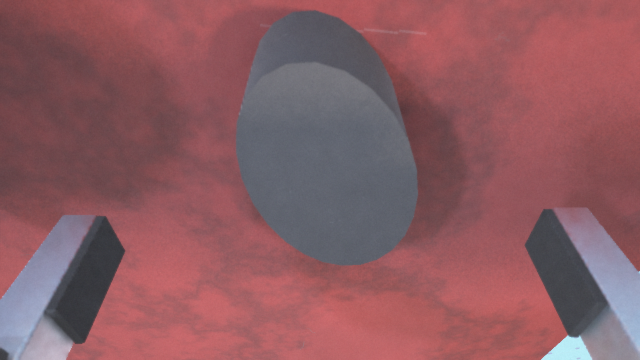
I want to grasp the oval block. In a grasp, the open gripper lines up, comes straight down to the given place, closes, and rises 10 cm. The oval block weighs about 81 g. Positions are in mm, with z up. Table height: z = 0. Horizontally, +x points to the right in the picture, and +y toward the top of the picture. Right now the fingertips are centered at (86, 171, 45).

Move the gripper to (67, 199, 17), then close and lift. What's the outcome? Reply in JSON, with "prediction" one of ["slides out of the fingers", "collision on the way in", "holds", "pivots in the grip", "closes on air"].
{"prediction": "slides out of the fingers"}

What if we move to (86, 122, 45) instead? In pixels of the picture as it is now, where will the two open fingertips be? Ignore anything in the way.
(165, 324) and (481, 320)

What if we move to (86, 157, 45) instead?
(133, 263) and (515, 258)

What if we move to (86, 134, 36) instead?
(163, 281) and (482, 277)

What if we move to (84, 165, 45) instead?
(118, 246) and (519, 240)

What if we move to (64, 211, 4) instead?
(42, 16) and (445, 8)
